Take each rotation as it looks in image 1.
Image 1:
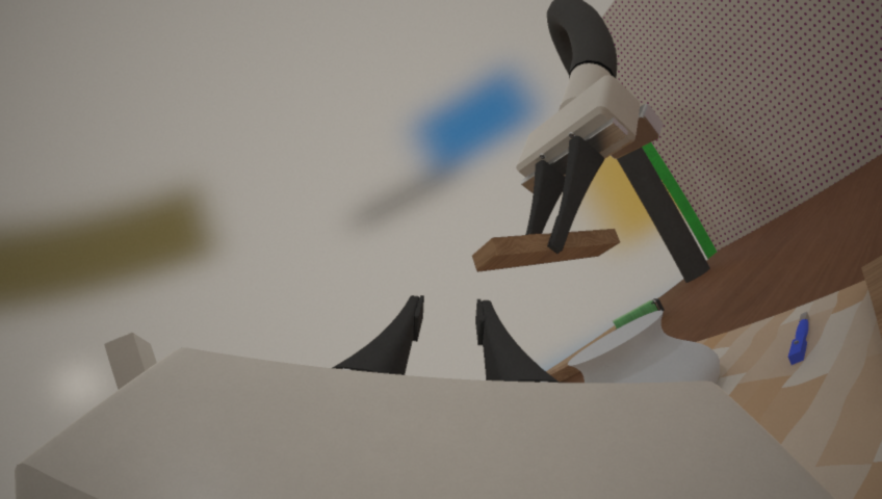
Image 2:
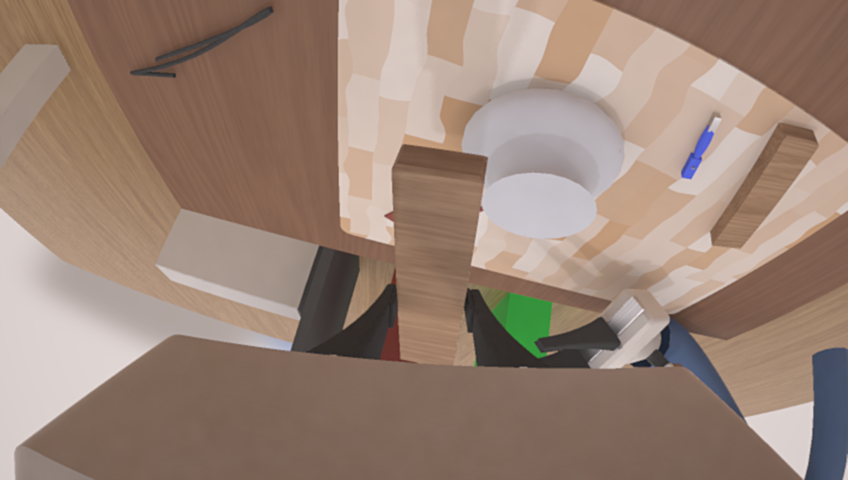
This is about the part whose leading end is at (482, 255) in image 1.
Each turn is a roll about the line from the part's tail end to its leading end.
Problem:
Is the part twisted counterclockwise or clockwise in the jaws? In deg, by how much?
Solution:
Counterclockwise, 8°
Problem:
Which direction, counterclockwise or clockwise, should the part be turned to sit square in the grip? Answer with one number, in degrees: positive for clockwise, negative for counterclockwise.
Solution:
+8
